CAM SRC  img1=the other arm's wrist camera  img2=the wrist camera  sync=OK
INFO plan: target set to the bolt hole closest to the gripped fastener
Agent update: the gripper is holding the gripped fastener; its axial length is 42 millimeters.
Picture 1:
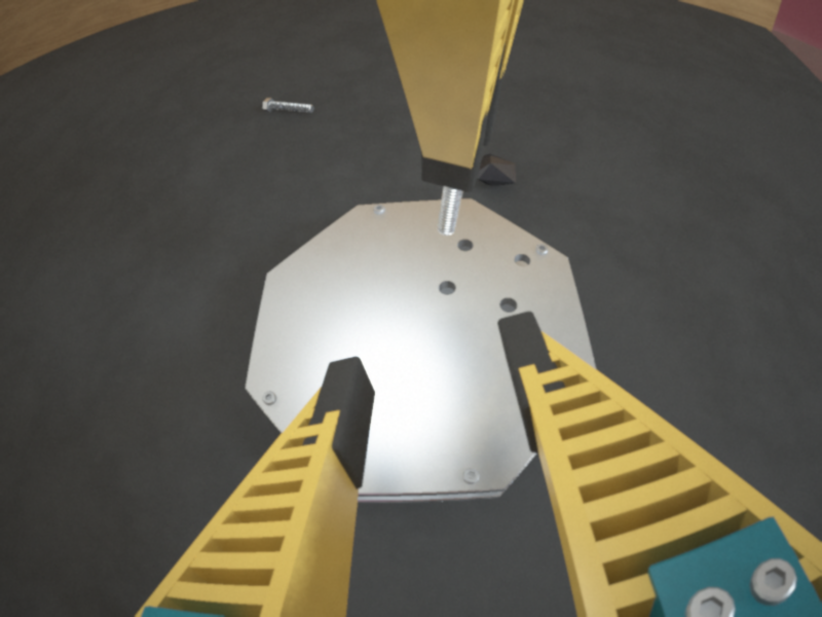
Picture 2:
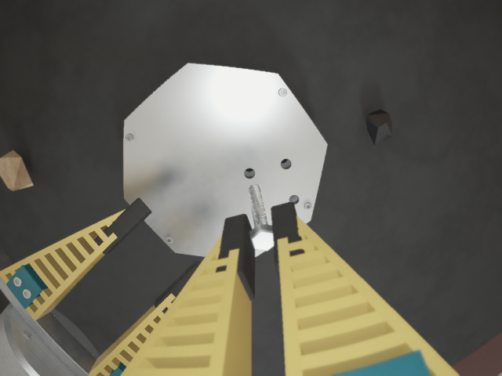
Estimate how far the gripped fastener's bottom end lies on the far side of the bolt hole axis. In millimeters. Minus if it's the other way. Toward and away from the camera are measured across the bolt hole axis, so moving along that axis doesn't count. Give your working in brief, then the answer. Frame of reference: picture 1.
Picture 1: tip at (445, 228), bolt hole at (447, 287)
Picture 2: tip at (254, 188), bolt hole at (249, 173)
Let g be the gap along the axis, d the offset away from picture 1's camera, and s the offset to the right in picture 1
s ≈ -0.2 mm
In picture 1 it looks 19.1 mm out along the axis: 0.58 g + 0.81 d = 19.1
In picture 2 it looks 7.6 mm out along the axis: 0.29 g - 0.47 d + 0.83 s = 7.6
Solving: g = 30.1 mm, d = 2.0 mm
Final answer: 2.0
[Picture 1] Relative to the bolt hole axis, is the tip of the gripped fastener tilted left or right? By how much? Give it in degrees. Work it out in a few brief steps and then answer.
Tip at (445, 228)
10 mm back along its center line: (449, 207)
If it were straight, that would be at (445, 206)
The difference has a component of 4.3 px right
At about 3.24 px/mm, that's 4.3 / 3.24 = 1.3 mm
Its tail end leans asin(1.3 / 10) = 7° that way, so its tip points left
Final answer: 7° left
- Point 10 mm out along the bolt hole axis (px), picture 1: (447, 271)
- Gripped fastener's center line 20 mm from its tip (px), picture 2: (258, 209)
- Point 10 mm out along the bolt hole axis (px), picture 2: (250, 178)
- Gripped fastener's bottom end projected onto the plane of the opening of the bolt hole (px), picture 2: (252, 171)
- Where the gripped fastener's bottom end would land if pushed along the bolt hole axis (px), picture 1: (446, 283)
